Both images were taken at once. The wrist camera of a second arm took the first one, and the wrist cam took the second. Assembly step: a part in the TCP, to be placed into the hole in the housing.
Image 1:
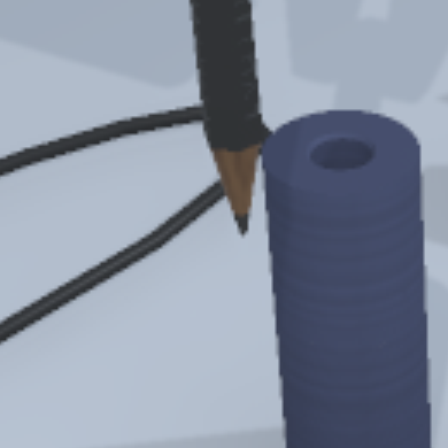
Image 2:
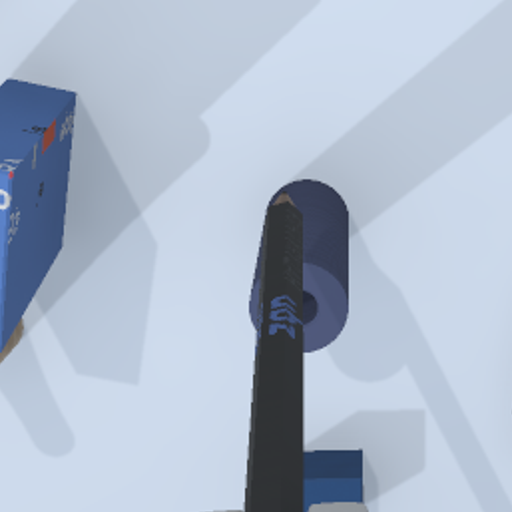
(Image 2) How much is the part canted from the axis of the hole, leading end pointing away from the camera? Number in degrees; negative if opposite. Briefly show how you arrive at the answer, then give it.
If it were straight, the part would be seen about 19° from end-on
It's seen about 21° from end-on
Its tail end leans 21 - 19 = 2° away from the camera, so its leading end points toward the camera
Final answer: -2

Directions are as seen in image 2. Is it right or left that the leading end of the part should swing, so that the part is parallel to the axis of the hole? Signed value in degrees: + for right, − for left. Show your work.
Leading end at [284, 192]
50 mm back along its center line: [280, 312]
If it were straight, that would be at [267, 301]
The difference has a component of 13.8 px right
At about 6.5 px/mm, that's 13.8 / 6.5 = 2.1 mm
Its tail end leans asin(2.1 / 50) = 2° that way, so its leading end points left
Final answer: +2

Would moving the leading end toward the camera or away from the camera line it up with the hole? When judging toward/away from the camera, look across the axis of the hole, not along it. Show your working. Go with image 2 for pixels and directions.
Image 2: leading end at [284, 192], hole at [298, 308]
Image 1: leading end at [243, 234], hole at [341, 151]
Let g be the gap along the axis, d the offset away from image 2's camera, and s the offset to the right in image 2
s ≈ -5.5 mm
In image 2 it looks -21.7 mm out along the axis: 0.42 g + 0.91 d + 0.03 s = -21.7
In image 1 it looks -9.5 mm out along the axis: 0.85 g + 0.4 d + 0.35 s = -9.5
Solving: g = 2.8 mm, d = -25.0 mm
Final answer: Away

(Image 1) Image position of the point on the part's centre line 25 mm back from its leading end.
[224, 46]

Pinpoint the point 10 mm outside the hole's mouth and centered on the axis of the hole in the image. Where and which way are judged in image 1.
[337, 83]

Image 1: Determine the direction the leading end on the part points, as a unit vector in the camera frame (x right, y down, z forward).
[-0.02, 0.79, 0.61]

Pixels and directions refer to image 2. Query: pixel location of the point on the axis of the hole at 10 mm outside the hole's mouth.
[296, 330]

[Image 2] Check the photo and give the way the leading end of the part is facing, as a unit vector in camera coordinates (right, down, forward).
[-0.02, -0.55, 0.84]

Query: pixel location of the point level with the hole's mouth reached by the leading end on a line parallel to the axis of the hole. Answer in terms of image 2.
[285, 188]

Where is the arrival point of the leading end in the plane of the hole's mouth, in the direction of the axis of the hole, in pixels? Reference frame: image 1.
[245, 253]
